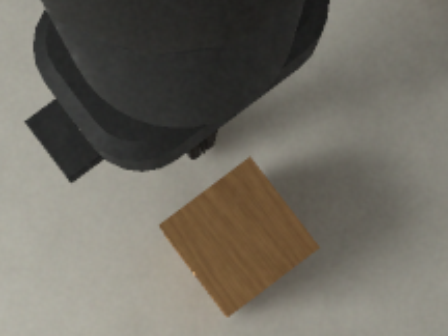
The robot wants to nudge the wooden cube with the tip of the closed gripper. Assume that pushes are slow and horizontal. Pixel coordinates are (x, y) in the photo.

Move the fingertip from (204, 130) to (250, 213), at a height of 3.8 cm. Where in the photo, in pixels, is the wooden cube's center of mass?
(237, 242)

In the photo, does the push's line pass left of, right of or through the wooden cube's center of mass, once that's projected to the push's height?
Right of it

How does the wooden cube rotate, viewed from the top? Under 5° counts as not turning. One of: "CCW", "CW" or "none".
CW
